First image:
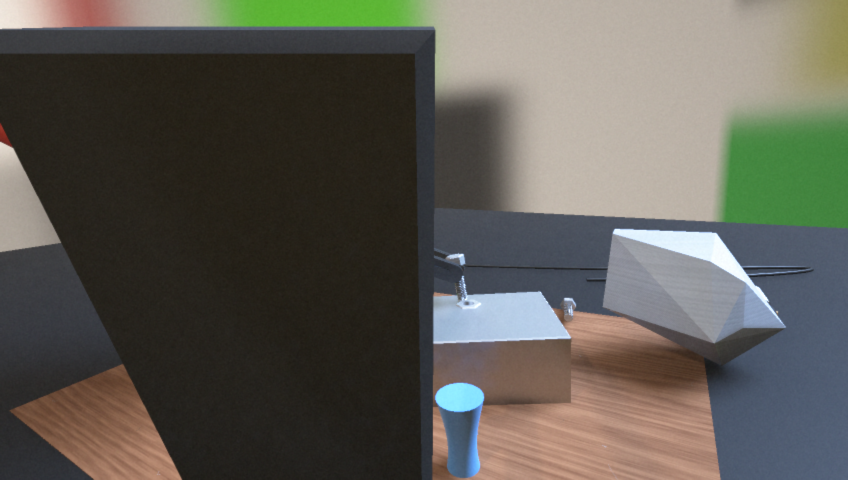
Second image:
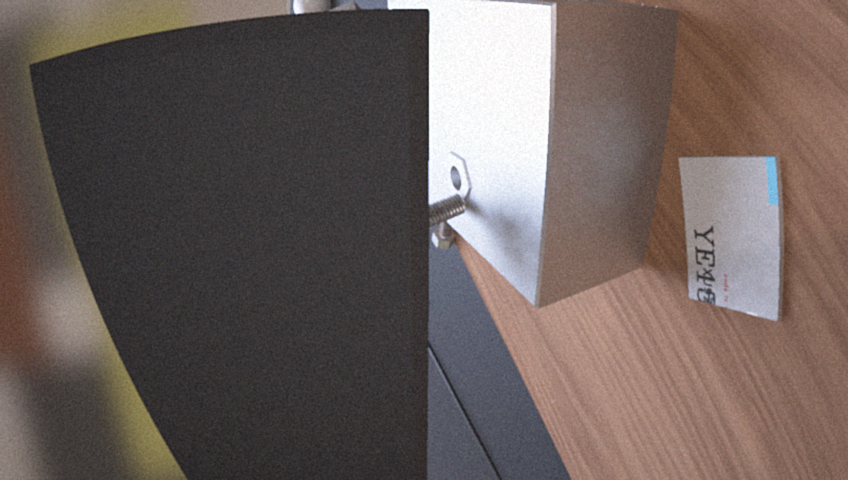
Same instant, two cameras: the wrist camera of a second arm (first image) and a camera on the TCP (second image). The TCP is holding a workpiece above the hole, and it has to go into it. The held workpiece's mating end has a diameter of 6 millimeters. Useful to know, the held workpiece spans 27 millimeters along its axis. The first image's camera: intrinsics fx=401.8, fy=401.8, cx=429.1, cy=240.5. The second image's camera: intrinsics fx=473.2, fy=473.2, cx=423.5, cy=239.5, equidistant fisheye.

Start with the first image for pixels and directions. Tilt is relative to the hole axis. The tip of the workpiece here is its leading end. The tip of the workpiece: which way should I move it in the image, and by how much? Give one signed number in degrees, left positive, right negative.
8°
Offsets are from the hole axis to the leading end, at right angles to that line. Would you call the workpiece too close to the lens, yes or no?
No
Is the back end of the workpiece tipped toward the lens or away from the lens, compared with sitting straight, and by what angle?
Away from the lens, 4°
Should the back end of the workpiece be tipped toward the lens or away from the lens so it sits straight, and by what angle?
Toward the lens, 4°
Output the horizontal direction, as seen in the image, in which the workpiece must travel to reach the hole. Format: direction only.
right
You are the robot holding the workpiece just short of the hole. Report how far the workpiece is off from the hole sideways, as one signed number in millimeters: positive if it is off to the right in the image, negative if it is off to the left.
-3.1 mm
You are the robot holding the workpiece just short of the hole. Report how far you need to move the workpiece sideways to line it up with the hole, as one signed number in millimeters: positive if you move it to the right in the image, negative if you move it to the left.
+3.1 mm
